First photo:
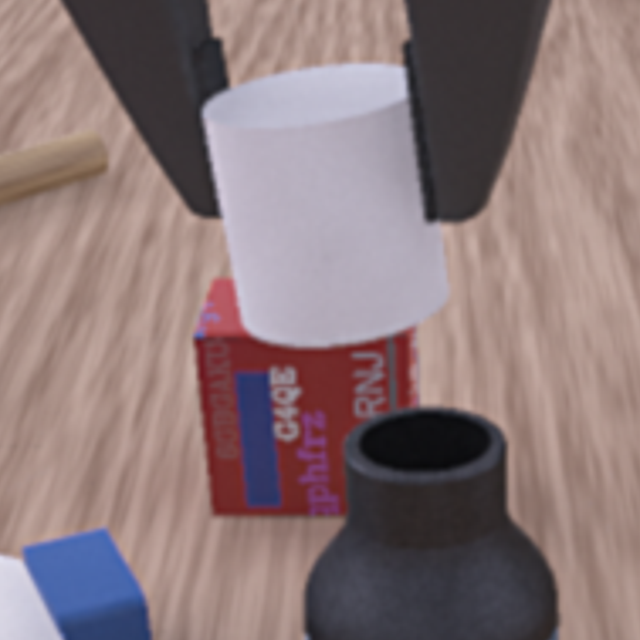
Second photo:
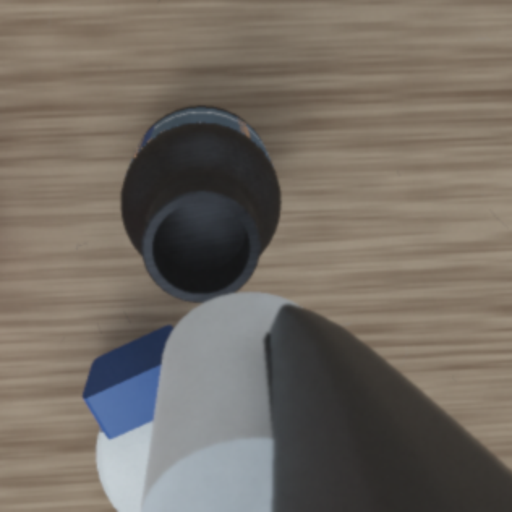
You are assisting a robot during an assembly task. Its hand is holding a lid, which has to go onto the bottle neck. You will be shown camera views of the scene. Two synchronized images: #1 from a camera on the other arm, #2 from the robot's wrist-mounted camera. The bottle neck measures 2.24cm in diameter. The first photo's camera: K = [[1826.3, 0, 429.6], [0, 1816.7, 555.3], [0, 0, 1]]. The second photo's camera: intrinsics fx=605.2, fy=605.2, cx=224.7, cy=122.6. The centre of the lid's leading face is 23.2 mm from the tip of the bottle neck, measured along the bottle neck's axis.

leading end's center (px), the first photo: (346, 306)
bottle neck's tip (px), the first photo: (424, 441)
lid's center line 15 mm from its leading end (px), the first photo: (327, 192)
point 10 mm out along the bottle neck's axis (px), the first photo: (422, 375)
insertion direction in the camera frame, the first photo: [0.03, 0.85, 0.52]
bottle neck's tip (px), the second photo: (201, 249)
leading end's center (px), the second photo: (248, 365)
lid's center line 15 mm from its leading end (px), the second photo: (252, 444)
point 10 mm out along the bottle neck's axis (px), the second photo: (201, 273)
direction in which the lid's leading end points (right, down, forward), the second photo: [0.00, -0.30, 0.95]
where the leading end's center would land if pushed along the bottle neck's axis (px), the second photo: (239, 292)
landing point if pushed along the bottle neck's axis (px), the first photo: (355, 467)

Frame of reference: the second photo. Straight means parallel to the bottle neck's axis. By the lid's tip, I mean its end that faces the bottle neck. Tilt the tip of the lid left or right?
Left

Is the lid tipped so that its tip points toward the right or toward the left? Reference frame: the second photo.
Its tip points toward the right.

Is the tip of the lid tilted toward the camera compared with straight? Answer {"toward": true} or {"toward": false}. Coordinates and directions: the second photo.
{"toward": true}

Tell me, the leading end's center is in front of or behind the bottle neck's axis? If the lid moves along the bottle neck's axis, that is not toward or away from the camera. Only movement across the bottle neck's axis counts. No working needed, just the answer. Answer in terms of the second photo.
behind

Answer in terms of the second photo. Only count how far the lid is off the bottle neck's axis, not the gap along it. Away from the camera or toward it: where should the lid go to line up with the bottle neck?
Toward it
